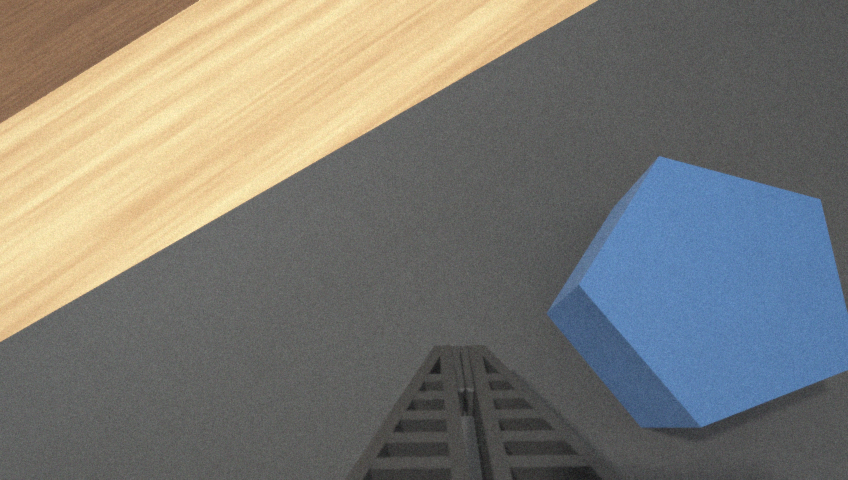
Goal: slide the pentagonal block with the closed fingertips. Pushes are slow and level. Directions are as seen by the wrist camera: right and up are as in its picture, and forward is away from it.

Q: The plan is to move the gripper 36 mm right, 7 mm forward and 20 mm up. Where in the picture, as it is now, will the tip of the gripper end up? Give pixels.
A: [605, 271]

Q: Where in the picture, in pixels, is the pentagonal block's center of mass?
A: [689, 297]

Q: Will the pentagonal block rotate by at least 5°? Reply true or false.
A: true

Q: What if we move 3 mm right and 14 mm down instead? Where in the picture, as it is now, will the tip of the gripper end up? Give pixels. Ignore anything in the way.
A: [472, 417]

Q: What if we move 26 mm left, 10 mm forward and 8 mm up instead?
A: [354, 316]
